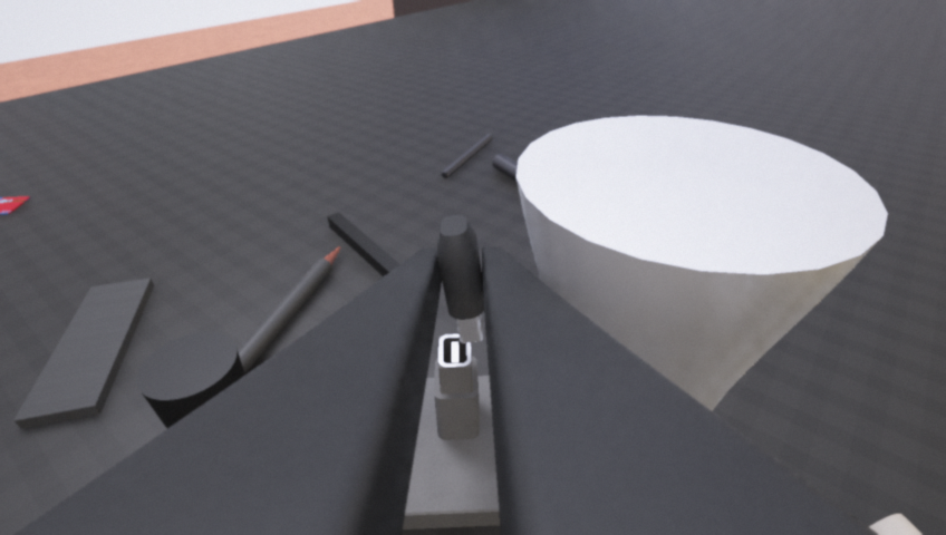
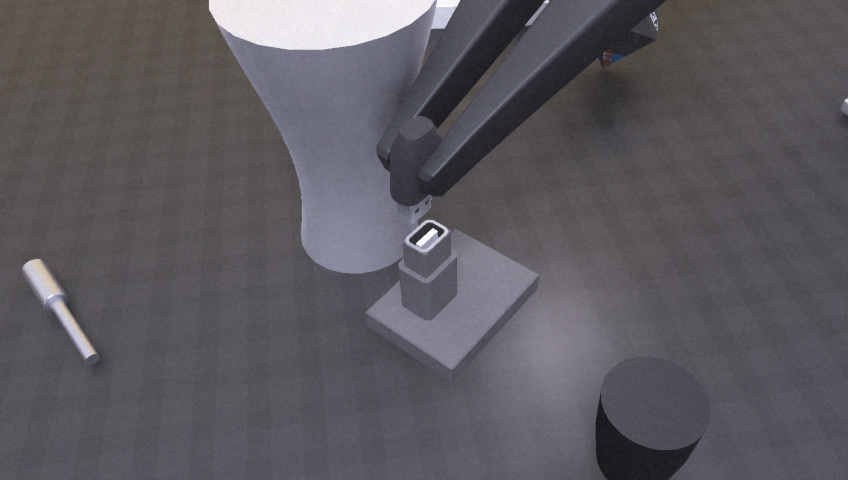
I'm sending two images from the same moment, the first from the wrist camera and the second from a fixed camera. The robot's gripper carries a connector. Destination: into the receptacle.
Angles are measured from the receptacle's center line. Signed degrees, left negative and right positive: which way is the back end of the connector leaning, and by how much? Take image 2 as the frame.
+4°
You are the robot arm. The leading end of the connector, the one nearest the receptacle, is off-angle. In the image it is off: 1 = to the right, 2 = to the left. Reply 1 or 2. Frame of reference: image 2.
2
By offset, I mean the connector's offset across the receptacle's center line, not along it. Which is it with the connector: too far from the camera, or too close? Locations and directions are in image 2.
Too far from the camera, 3 mm.
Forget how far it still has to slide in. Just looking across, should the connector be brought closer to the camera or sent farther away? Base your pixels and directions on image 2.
closer
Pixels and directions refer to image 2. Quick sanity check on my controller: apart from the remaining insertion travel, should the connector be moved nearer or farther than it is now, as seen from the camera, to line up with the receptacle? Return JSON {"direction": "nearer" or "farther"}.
{"direction": "nearer"}
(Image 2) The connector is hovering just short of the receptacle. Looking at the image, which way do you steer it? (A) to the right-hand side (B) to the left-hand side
A
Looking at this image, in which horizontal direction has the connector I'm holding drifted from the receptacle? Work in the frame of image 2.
To the left.
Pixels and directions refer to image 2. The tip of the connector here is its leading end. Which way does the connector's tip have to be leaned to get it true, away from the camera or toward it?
Toward
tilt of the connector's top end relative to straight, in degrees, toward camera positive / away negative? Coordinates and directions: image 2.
+5°
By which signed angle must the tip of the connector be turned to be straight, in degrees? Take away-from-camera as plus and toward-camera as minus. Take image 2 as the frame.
-5°
